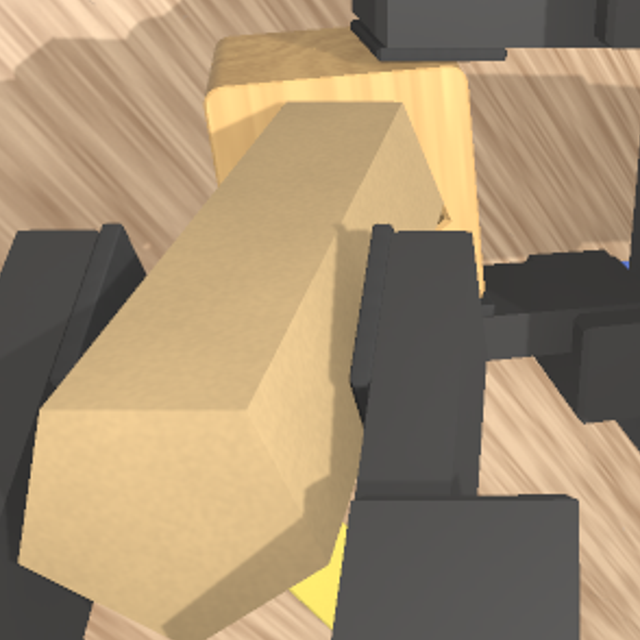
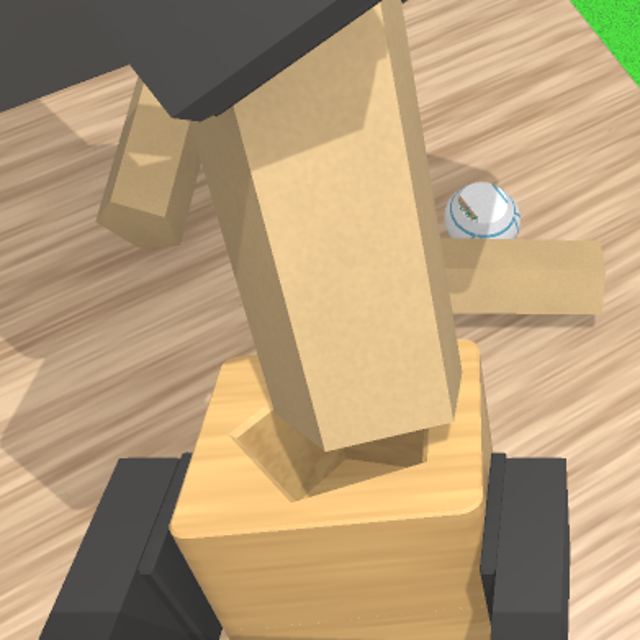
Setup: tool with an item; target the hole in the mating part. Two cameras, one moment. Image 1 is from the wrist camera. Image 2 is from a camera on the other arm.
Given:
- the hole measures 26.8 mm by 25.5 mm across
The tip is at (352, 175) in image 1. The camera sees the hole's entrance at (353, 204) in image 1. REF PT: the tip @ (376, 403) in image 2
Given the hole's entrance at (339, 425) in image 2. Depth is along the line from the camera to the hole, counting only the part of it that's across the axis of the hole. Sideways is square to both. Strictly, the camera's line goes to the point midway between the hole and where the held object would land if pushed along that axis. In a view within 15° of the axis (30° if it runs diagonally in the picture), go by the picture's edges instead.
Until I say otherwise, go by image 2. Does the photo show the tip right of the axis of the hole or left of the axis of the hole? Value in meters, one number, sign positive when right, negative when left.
+0.005
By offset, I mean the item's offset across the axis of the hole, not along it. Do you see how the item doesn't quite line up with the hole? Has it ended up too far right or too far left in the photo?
It's ended up too far right.
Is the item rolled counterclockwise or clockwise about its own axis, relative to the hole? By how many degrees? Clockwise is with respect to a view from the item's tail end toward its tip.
clockwise, 2°
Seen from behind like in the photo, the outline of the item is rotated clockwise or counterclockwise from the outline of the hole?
clockwise
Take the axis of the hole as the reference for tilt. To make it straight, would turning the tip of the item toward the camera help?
No
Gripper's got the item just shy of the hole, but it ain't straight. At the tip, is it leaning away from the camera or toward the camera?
Toward
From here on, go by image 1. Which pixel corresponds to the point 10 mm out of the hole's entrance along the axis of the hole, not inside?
(357, 228)
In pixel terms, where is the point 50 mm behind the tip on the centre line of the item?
(259, 349)
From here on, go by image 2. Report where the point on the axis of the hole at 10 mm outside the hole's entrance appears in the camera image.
(322, 366)
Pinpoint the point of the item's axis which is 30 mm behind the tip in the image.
(324, 170)
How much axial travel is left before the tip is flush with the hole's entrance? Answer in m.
0.004 m
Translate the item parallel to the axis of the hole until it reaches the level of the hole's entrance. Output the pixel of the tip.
(381, 423)
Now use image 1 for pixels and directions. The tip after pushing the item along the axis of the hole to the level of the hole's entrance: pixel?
(350, 167)
